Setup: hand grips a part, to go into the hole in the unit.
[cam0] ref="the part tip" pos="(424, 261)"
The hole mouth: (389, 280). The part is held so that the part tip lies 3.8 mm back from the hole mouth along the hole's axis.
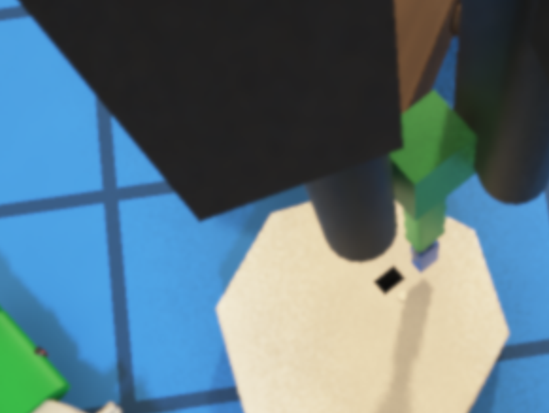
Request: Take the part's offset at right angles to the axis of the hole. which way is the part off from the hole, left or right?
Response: right
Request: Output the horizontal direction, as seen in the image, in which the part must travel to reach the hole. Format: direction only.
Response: left
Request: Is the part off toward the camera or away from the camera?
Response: away from the camera
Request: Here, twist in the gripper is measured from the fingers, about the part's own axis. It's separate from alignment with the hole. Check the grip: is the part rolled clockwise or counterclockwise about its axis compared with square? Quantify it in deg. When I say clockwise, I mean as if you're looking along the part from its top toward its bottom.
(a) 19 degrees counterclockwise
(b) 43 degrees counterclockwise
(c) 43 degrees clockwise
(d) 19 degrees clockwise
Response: a
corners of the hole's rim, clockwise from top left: (373, 281), (393, 265), (404, 278), (384, 294)
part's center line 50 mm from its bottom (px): (424, 159)
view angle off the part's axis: 19 degrees
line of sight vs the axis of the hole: 17 degrees
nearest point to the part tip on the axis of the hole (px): (388, 275)
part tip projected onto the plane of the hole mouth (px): (425, 266)
